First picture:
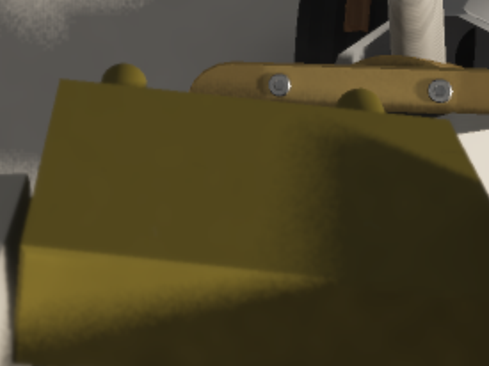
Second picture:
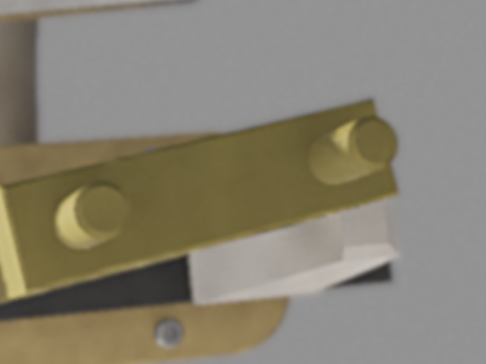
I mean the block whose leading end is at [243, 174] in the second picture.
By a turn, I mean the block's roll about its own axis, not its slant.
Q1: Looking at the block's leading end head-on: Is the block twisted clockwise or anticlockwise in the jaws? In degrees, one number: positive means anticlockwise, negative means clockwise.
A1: 9
